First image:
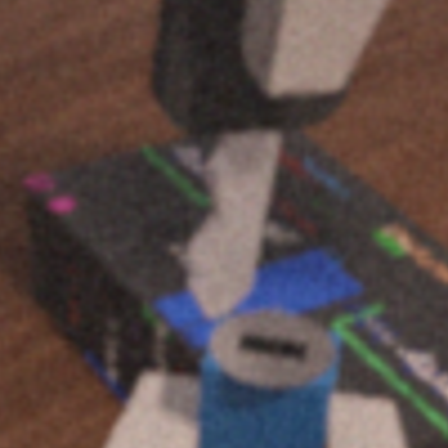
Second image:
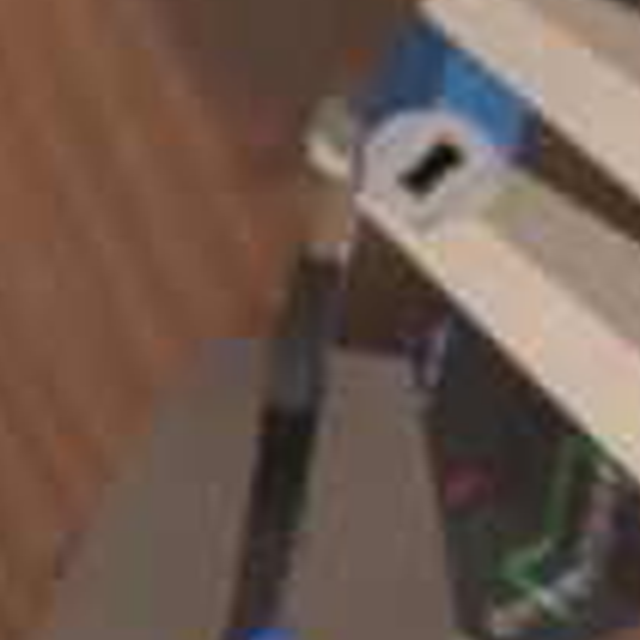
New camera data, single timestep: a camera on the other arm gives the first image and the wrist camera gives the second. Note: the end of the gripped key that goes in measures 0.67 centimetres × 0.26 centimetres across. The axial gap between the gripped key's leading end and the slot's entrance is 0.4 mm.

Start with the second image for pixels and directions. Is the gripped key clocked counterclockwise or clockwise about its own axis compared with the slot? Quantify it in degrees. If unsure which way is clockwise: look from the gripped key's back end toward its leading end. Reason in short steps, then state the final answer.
Across its leading end, its midline runs from (333, 186) to (361, 191)
Matched to the slot, that would run from (336, 180) to (358, 197)
So it's rolled about 31° counterclockwise
Answer: 31° counterclockwise
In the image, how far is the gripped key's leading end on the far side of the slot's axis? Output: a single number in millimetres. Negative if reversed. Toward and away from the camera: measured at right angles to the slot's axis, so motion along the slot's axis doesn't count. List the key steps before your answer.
The second image: leading end at (347, 189), slot at (431, 168)
The first image: leading end at (211, 309), slot at (273, 347)
Let g be the gap along the axis, d the offset away from the second image's camera, and s the offset to the right in the second image
s ≈ -6.9 mm
In the second image it looks 3.7 mm out along the axis: 0.59 g + 0.81 d + 0.02 s = 3.7
In the first image it looks 3.1 mm out along the axis: 0.8 g - 0.23 d - 0.55 s = 3.1
Solving: g = 0.4 mm, d = 4.4 mm
Answer: 4.4
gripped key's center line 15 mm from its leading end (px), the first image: (233, 185)
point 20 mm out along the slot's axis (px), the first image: (292, 176)
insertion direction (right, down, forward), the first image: [-0.10, 0.81, 0.58]
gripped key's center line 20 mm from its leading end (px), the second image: (315, 313)
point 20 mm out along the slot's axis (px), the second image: (397, 304)
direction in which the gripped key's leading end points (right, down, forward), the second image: [0.12, -0.55, 0.83]
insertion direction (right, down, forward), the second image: [0.16, -0.60, 0.78]
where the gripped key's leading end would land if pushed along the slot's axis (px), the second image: (348, 186)
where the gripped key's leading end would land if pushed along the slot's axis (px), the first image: (211, 313)
